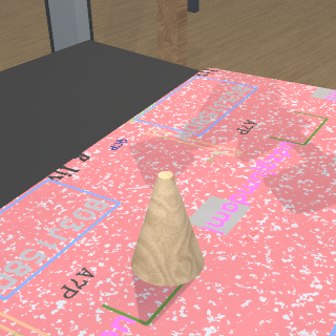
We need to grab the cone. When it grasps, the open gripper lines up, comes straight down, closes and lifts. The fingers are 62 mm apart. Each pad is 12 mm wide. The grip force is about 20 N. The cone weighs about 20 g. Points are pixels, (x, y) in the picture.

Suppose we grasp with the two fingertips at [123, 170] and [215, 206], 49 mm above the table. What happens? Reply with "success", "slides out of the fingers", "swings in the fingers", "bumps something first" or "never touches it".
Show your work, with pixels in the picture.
Way in: clear.
The fingers overlap it by 9 mm from their tips.
Width at the pads: 12 mm
Once gripped, the pads press on it about 15° from head-on.
Weight: about 20 g
Center of mass: [167, 237], 1 mm horizontally from the middle of where it's gripped
The pads can hold that.
Answer: success
